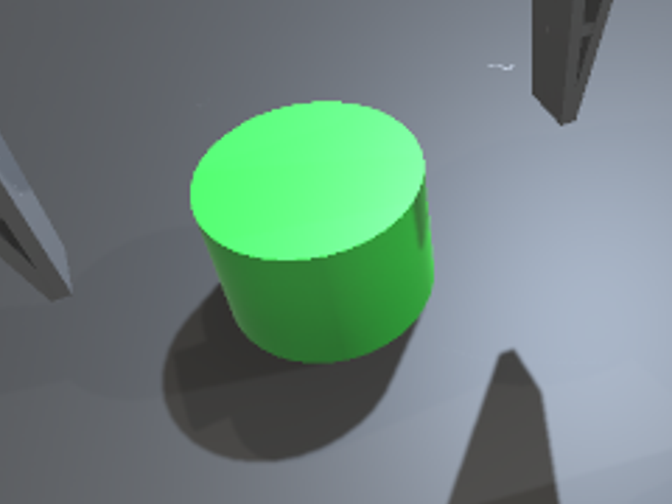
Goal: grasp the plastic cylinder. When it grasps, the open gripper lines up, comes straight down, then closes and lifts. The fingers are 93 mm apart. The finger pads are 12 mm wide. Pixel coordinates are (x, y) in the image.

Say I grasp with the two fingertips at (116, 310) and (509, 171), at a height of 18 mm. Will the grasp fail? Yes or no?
No
